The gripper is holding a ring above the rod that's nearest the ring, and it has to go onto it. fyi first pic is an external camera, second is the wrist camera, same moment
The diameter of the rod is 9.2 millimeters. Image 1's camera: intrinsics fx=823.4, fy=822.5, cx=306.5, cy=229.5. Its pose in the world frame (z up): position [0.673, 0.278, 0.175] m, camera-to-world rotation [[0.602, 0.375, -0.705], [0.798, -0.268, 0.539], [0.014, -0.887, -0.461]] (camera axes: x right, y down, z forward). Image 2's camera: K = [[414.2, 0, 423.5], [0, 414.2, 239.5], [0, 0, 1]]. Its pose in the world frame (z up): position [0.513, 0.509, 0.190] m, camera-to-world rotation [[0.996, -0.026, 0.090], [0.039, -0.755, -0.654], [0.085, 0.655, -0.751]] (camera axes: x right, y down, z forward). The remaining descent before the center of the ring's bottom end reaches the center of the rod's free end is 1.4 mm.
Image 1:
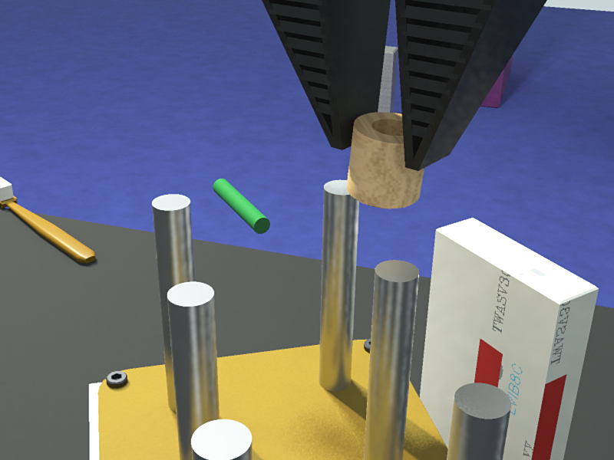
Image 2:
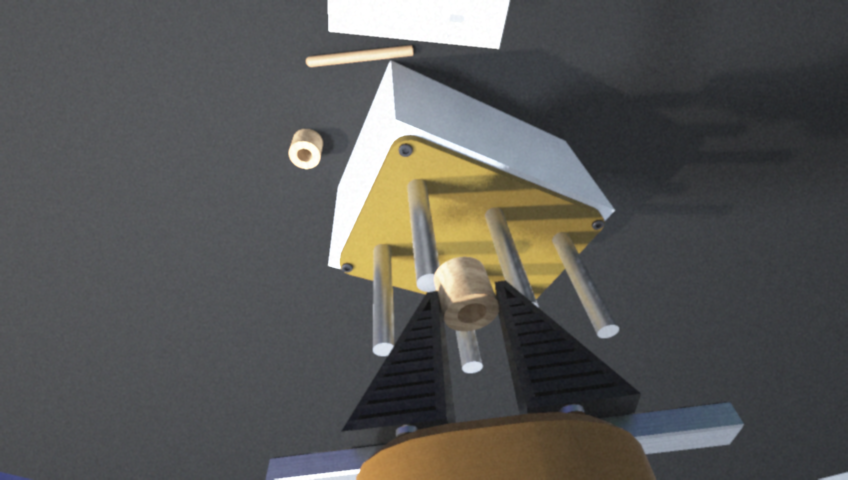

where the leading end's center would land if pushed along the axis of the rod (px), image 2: [458, 272]
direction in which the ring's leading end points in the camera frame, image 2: [-0.17, -0.64, 0.75]
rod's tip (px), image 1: [341, 187]
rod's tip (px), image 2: [429, 283]
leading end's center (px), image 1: [383, 191]
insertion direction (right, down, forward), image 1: [-0.01, 0.89, 0.46]
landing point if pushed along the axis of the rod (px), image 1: [382, 196]
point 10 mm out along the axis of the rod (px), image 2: [432, 304]

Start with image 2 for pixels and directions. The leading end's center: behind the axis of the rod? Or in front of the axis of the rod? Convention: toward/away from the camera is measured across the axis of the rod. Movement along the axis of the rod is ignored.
in front
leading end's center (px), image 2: [459, 275]
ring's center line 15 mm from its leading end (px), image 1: [390, 135]

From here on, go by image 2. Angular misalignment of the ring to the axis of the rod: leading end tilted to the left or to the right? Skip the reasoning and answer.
left

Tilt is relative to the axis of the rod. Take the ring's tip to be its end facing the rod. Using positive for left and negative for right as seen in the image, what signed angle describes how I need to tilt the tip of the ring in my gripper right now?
-5.0°
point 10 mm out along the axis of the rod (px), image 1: [343, 150]

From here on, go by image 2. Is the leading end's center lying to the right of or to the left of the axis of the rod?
right

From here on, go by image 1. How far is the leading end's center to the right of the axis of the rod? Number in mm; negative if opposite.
10.3

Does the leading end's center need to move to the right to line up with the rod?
no
